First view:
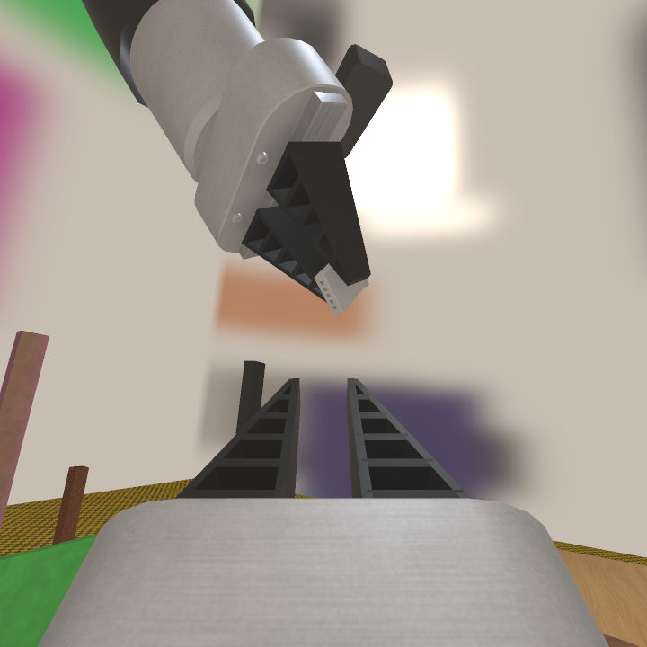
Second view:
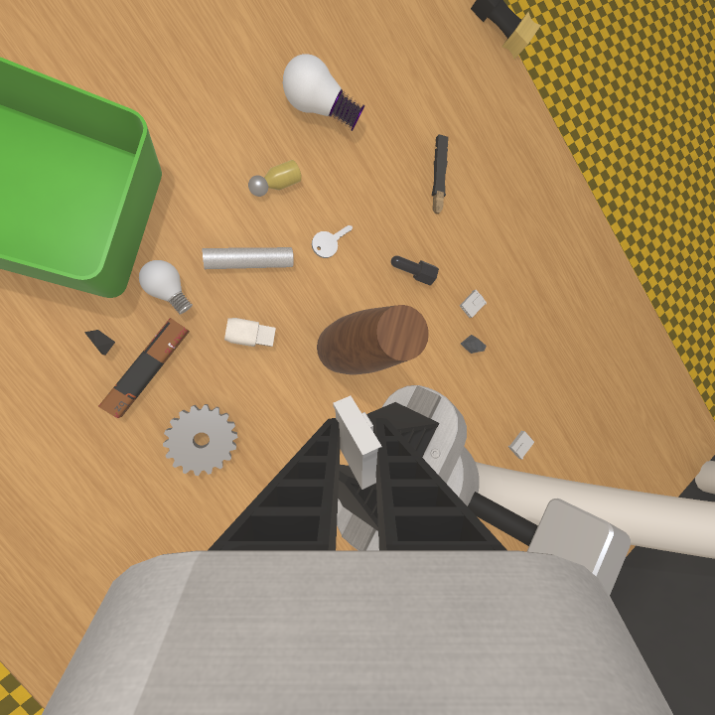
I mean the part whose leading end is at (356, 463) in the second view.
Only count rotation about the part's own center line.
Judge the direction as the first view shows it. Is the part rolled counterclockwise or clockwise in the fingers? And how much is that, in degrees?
clockwise, 27°

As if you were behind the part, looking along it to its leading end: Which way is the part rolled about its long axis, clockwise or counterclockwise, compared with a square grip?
counterclockwise
